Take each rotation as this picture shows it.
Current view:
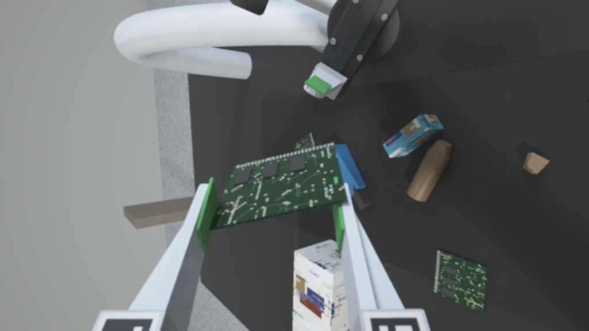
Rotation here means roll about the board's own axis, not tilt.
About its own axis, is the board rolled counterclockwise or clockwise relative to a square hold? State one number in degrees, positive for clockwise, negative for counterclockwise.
-15

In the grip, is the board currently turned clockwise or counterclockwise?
counterclockwise
